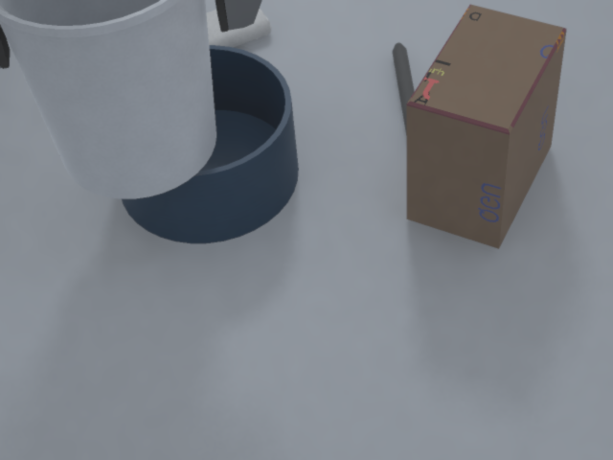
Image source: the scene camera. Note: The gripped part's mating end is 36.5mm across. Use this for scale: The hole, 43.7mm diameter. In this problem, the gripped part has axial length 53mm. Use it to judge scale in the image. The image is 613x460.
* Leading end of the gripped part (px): [139, 141]
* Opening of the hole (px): [196, 107]
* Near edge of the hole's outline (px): [211, 169]
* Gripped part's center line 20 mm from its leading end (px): [122, 77]
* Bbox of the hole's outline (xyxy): [107, 48, 284, 171]
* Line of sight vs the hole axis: 48°
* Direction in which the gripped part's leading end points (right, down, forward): [0.07, 0.65, 0.76]
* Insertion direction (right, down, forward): [0.06, 0.65, 0.76]
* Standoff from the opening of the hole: 1.7 mm
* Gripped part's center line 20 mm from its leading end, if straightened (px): [123, 77]
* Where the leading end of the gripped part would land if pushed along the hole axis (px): [140, 146]
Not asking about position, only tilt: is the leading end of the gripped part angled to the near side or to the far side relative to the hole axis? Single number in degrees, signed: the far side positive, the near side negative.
0
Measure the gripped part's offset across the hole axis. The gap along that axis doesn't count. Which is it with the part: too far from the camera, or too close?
Too close to the camera, 9.7 mm.
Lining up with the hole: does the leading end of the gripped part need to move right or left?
Right
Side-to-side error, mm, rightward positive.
-14.9 mm
